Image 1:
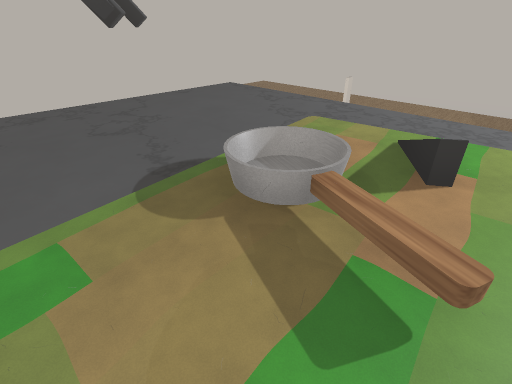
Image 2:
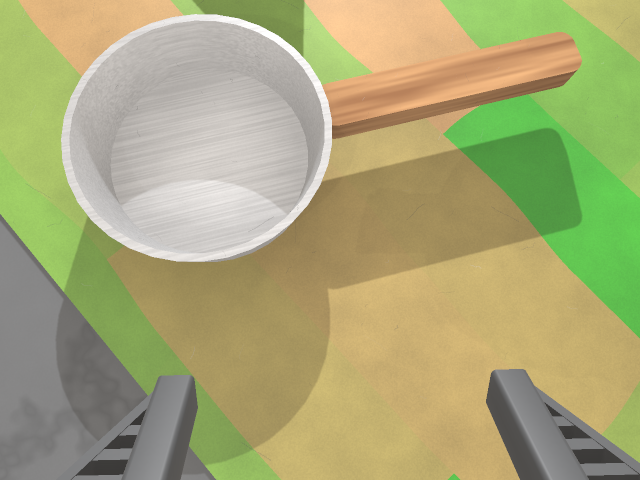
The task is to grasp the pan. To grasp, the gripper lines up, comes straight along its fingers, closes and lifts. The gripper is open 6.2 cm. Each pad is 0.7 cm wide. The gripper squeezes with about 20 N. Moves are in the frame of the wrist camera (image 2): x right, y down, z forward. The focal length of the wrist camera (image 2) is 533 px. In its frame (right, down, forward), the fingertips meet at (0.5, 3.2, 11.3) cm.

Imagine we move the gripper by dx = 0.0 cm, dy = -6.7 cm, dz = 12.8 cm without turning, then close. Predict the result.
It swings in the fingers, since they grip too far from its center of mass.

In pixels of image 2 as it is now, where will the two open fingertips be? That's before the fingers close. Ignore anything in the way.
(263, 163) and (399, 162)
